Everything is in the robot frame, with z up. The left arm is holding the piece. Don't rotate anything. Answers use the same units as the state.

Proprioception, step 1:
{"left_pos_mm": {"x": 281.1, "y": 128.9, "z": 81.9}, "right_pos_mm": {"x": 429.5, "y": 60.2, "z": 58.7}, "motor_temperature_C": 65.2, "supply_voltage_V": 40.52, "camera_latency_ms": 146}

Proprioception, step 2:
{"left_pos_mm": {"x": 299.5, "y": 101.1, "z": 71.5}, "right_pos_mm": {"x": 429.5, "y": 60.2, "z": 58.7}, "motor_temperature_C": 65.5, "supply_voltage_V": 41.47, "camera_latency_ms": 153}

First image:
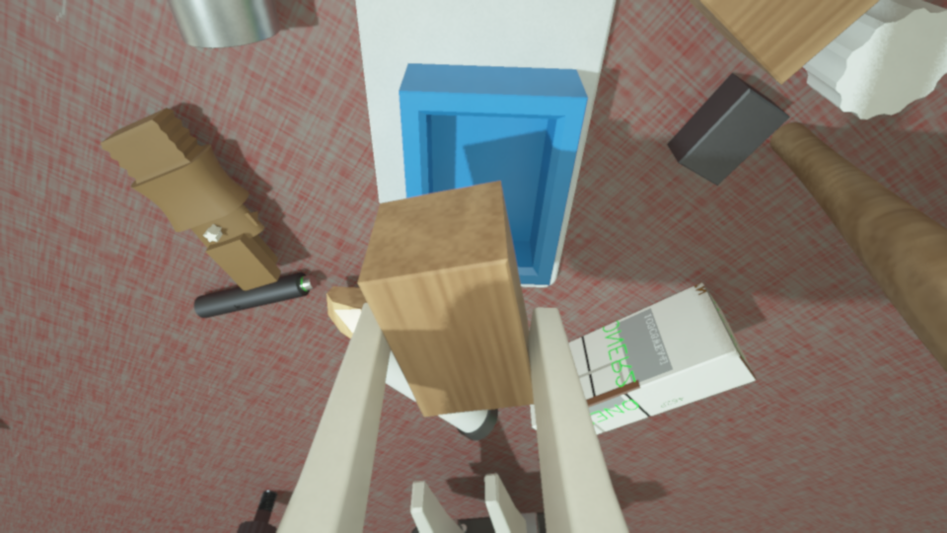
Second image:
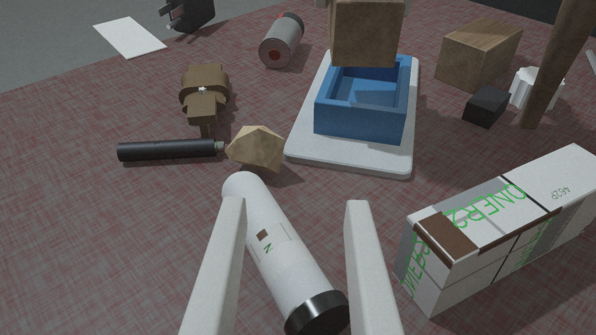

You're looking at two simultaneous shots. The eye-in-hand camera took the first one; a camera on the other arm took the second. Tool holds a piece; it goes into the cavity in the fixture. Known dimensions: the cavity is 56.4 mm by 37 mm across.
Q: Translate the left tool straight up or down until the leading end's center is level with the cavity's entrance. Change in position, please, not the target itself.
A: {"x": 0.0, "y": 0.0, "z": -22.0}

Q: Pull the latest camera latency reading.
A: 153 ms
